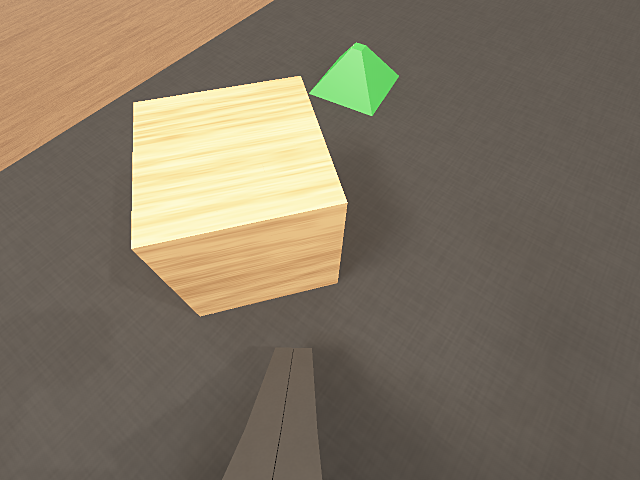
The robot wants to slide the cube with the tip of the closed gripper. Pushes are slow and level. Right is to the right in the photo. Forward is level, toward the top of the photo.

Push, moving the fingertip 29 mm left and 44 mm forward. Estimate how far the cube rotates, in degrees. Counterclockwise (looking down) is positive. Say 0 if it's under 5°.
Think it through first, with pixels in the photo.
The push goes from [294, 358] to [233, 254].
In the photo, it goes mostly up.
The center of mass is at [247, 203]. Projected to the push's height, it's at [254, 224].
The push's line passes left of the center of mass.
Pushing up, left of the center of mass, turns it clockwise.
Answer: -19
